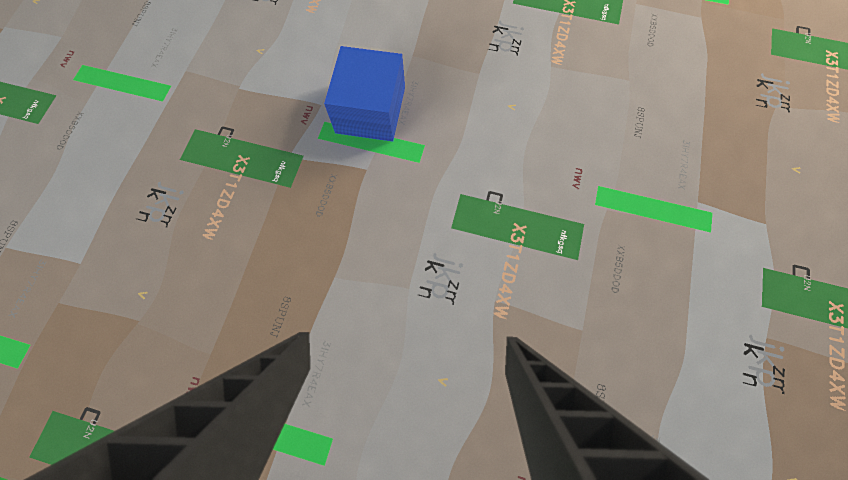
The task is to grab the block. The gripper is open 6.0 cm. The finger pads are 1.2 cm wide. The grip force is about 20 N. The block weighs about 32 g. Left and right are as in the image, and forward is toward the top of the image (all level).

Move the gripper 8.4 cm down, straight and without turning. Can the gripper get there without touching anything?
No

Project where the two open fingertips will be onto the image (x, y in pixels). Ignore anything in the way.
[354, 365] and [478, 368]

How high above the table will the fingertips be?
-0.2 cm

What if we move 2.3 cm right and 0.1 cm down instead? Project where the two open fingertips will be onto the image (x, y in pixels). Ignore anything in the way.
[383, 350] and [579, 355]

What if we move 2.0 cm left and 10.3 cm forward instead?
[280, 74] and [437, 76]
